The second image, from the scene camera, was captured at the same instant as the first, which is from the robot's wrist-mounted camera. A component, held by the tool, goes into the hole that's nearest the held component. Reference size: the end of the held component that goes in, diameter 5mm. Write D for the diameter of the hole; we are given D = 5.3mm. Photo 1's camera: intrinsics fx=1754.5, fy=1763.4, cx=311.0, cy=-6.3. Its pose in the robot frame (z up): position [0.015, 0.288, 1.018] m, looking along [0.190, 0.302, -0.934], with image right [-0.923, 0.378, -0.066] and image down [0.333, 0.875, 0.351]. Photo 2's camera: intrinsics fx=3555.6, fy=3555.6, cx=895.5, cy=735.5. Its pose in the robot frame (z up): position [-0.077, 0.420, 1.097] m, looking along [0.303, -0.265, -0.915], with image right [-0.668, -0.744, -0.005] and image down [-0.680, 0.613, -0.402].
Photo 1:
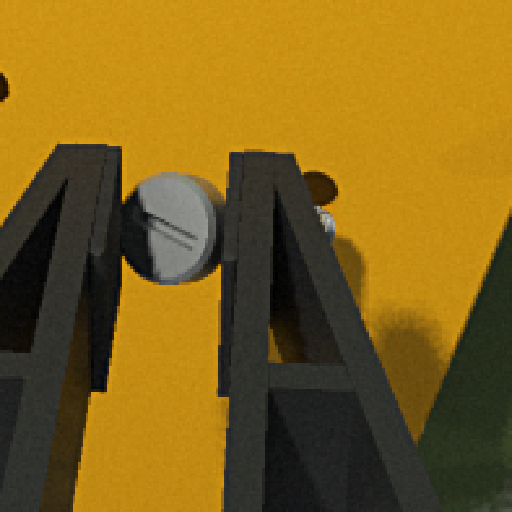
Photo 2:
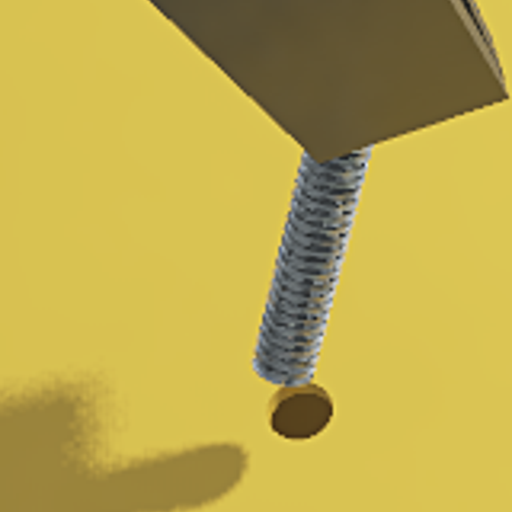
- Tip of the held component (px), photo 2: (282, 370)
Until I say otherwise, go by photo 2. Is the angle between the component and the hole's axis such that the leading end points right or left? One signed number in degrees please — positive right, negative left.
-26
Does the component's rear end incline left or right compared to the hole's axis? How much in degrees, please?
26 degrees right
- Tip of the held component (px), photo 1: (314, 229)
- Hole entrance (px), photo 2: (299, 410)
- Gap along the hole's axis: 7.5 mm
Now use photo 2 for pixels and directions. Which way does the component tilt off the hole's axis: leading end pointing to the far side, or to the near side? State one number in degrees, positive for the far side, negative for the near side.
-21
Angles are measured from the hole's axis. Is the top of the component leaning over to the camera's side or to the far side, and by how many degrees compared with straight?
To the far side, 21 degrees.
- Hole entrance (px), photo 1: (314, 193)
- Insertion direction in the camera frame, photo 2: [0.01, 0.40, 0.92]
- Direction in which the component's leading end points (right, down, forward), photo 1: [0.37, 0.13, 0.92]
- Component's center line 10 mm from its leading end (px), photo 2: (308, 263)
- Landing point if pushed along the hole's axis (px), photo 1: (319, 196)
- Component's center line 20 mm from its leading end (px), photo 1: (235, 229)
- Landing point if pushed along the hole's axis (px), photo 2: (297, 417)
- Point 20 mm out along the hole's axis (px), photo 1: (300, 288)
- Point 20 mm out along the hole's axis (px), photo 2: (256, 279)
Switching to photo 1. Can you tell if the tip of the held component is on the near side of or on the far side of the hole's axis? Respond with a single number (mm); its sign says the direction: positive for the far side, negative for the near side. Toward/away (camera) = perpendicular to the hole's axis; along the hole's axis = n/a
0.3
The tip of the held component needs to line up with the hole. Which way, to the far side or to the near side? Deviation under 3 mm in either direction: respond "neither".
neither
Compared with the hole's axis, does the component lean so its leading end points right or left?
Right
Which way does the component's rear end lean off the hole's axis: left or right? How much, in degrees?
22 degrees left
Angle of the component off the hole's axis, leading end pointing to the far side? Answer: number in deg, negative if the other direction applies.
26
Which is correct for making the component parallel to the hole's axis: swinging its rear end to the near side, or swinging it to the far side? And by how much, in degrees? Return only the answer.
26 degrees to the far side
